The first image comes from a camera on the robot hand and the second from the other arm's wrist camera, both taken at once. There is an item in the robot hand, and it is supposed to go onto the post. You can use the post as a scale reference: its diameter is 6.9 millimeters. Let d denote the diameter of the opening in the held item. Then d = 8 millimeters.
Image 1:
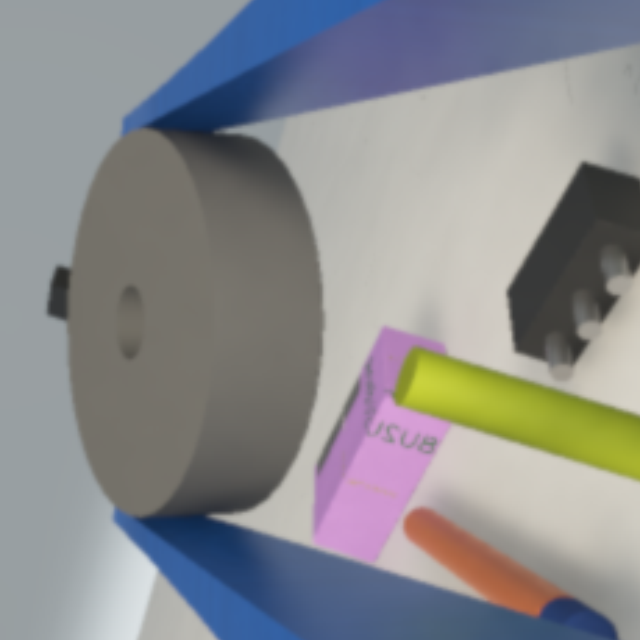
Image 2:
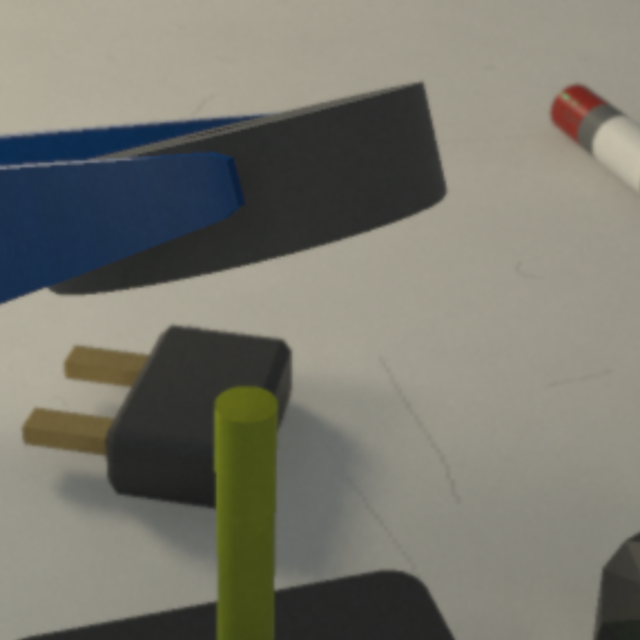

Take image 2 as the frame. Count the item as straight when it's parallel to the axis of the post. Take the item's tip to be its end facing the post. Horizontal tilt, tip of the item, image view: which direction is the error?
Right

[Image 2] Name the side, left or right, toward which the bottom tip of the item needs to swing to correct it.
left

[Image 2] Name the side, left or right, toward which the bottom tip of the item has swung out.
right

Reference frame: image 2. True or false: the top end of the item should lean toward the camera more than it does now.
True
